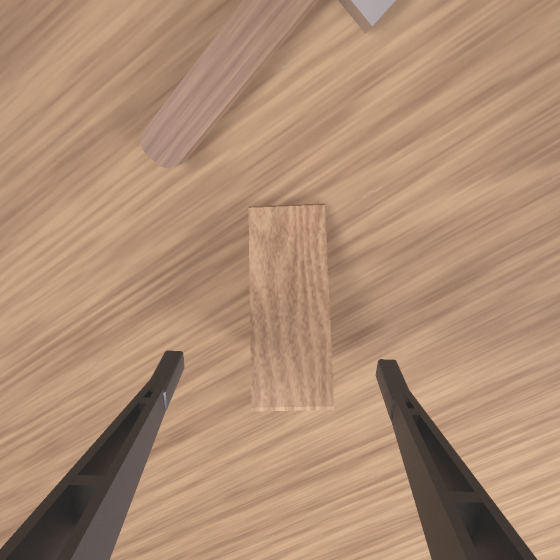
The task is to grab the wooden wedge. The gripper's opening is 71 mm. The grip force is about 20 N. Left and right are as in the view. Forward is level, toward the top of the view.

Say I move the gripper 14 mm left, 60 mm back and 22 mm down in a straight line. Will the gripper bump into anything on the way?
No.
